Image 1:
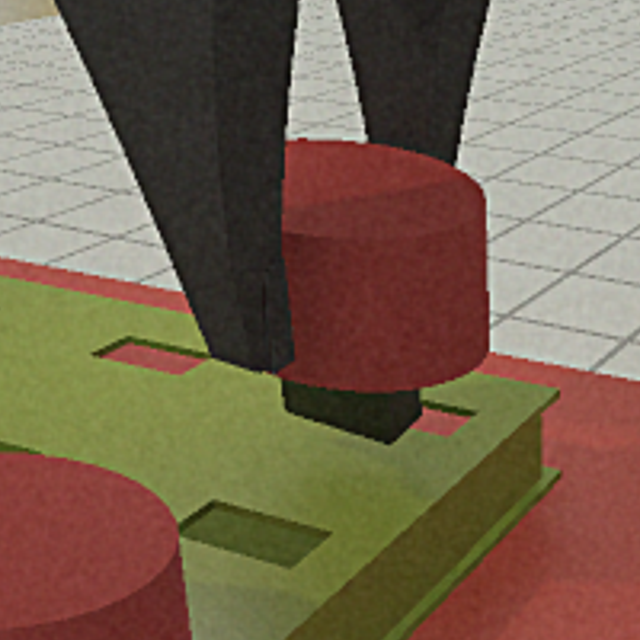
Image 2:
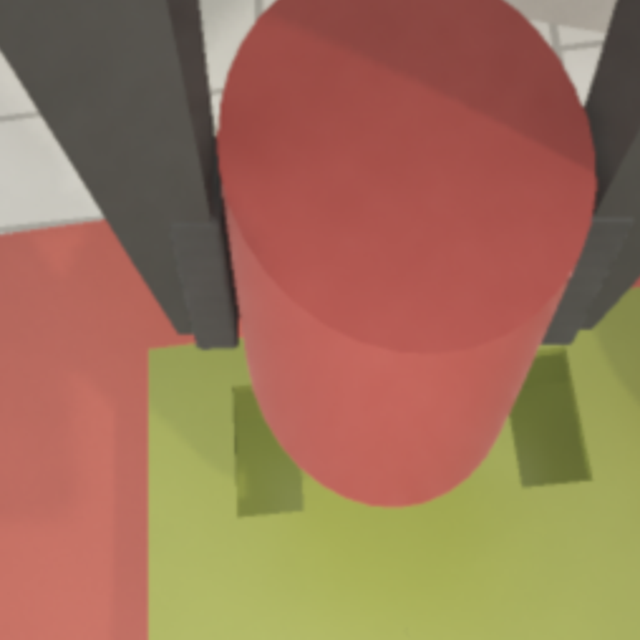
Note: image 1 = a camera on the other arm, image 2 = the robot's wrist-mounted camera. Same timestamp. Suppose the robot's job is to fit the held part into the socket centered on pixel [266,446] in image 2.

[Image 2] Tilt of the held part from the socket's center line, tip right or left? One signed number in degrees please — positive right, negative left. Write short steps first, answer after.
Tip at (368, 410)
30 mm back along its center line: (389, 233)
If it were straight, that would be at (361, 253)
The difference has a component of 32.6 px right
At about 10.0 px/mm, that's 32.6 / 10.0 = 3.3 mm
Its tail end leans asin(3.3 / 30) = 6° that way, so its tip points left
Answer: -6
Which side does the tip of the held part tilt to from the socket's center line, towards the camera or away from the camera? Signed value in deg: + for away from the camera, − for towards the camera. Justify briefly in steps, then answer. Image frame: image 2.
Tip at (368, 410)
30 mm back along its center line: (389, 233)
If it were straight, that would be at (361, 253)
The difference has a component of 14.6 px away from the camera
At about 8.07 px/mm, that's 14.6 / 8.07 = 1.8 mm
Its tail end leans asin(1.8 / 30) = 3° that way, so its tip points towards the camera
Answer: -3
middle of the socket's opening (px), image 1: (408, 411)
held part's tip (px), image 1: (353, 416)
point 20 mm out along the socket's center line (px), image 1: (401, 305)
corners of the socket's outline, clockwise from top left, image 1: (337, 411), (370, 388), (478, 411), (448, 437)
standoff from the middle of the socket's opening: 6.6 mm
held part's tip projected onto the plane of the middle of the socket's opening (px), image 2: (369, 433)
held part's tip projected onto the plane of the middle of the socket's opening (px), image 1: (356, 452)
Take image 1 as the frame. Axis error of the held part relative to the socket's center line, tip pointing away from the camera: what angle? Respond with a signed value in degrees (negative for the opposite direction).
7
